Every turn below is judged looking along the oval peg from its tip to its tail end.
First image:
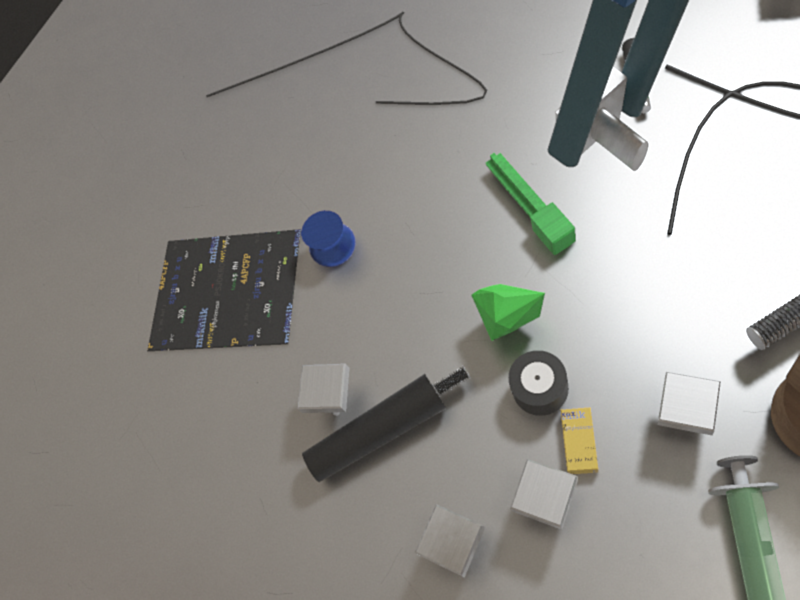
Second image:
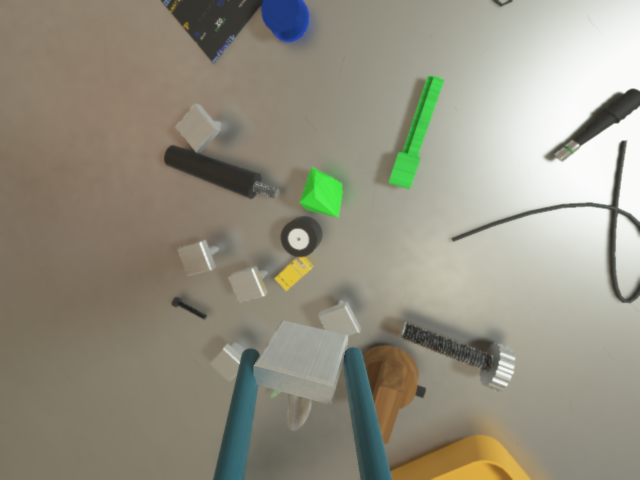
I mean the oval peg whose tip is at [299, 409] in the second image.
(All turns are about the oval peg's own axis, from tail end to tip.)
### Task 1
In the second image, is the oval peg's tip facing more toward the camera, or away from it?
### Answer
away
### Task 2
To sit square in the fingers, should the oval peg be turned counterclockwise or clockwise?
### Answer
clockwise
